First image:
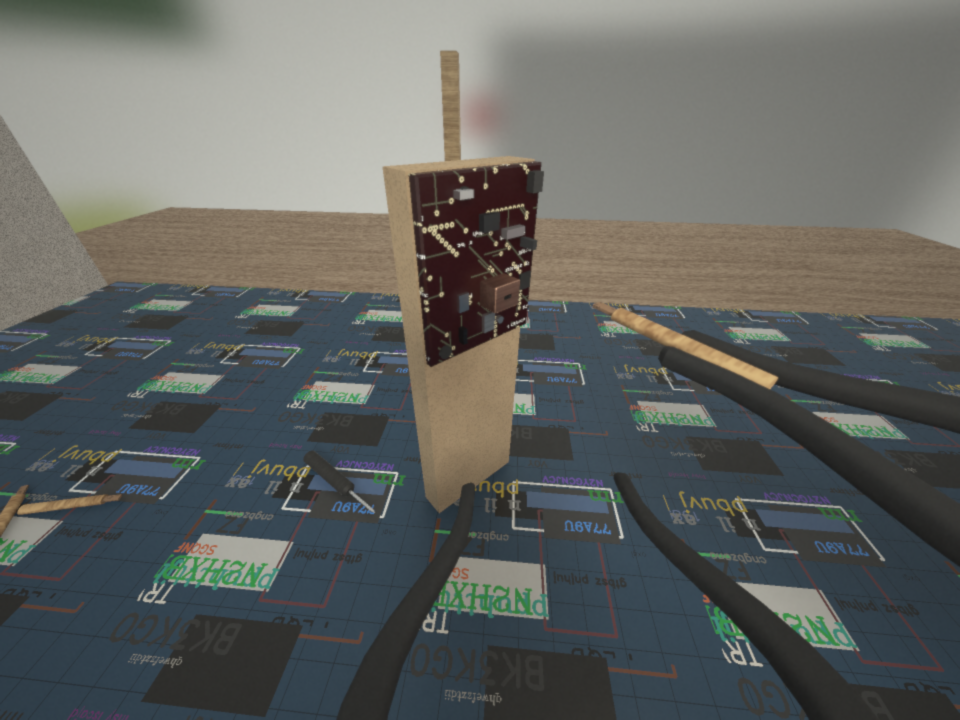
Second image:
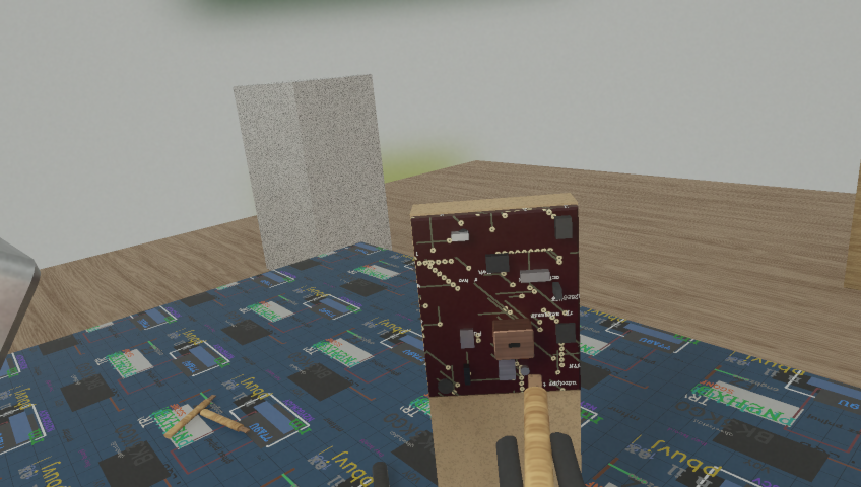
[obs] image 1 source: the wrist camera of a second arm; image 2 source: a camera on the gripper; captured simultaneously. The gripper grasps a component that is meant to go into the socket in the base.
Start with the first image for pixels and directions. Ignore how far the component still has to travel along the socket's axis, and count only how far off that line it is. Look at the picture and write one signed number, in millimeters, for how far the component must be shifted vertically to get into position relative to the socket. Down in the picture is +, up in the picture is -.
+11 mm

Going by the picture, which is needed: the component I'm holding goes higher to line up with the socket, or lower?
lower

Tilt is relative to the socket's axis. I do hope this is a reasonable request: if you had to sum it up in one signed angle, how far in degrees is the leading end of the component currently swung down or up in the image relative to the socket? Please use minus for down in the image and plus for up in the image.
+3°

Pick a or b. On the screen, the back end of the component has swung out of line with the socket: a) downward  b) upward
a

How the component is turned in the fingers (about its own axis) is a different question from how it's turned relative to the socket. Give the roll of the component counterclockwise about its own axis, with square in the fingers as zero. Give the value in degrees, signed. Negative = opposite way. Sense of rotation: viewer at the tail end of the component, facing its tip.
-3

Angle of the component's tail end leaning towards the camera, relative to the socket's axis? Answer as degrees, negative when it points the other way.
5

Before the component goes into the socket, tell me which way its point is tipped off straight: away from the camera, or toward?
Away

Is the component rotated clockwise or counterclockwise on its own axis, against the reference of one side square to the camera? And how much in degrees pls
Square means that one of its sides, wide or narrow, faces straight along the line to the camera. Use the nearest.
Unclear from this view: probably between 8° counterclockwise and 48° counterclockwise. I'd look again from closer, or from another side.

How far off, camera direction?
3 mm too close to the camera.

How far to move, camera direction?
3 mm away from the camera.
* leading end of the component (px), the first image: [596, 304]
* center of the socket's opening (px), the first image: [507, 296]
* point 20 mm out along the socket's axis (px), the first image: [542, 312]
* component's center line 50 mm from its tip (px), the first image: [744, 373]
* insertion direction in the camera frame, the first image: [-0.66, -0.44, 0.62]
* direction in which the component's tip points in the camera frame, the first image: [-0.58, -0.47, 0.66]
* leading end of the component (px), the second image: [534, 376]
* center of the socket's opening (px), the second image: [514, 345]
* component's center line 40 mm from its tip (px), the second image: [538, 462]
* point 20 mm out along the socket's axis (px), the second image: [519, 372]
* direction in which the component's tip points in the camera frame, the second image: [0.15, -0.31, 0.94]
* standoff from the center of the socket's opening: 41 mm
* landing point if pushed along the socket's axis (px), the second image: [521, 319]
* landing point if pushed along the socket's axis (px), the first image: [514, 271]
